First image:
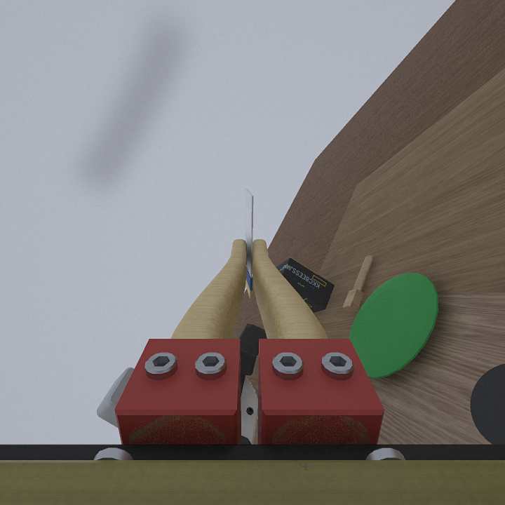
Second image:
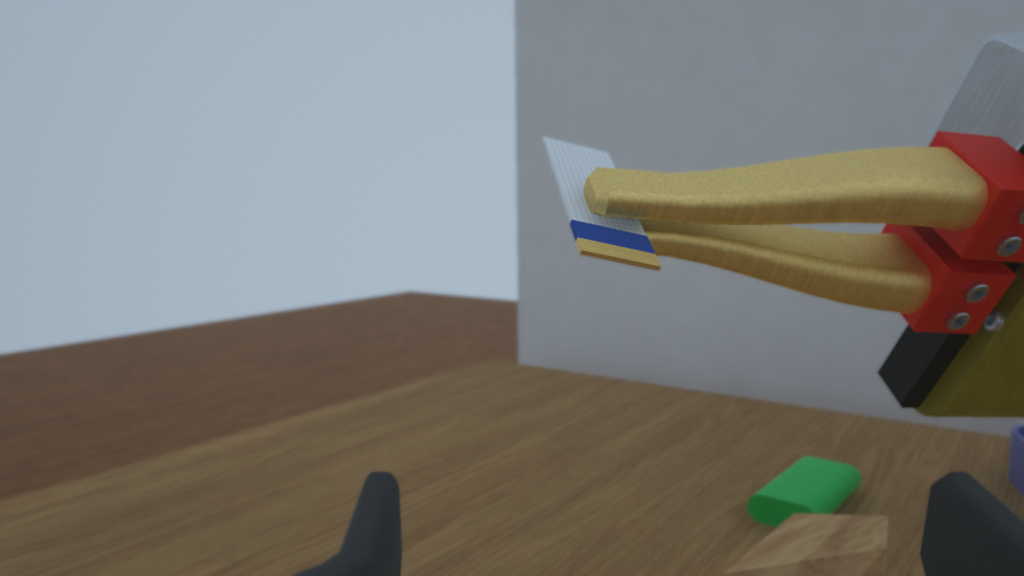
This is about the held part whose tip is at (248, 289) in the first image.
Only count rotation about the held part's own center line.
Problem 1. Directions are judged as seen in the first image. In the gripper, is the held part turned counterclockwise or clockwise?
counterclockwise
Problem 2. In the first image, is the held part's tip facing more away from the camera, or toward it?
away
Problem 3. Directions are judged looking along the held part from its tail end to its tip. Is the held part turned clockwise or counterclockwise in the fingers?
counterclockwise
